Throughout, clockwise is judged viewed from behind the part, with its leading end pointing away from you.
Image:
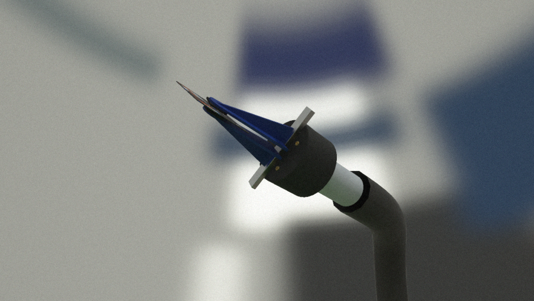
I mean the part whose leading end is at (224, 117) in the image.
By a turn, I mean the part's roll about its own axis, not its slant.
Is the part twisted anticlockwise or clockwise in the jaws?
anticlockwise
